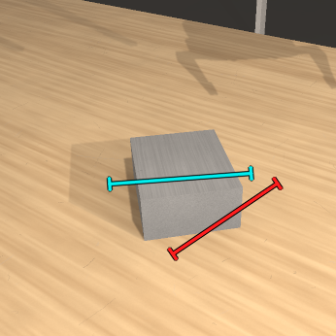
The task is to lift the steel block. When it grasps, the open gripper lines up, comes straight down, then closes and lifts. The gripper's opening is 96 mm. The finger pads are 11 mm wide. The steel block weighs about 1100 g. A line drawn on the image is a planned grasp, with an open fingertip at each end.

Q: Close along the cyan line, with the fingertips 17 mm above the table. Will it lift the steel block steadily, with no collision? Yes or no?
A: Yes
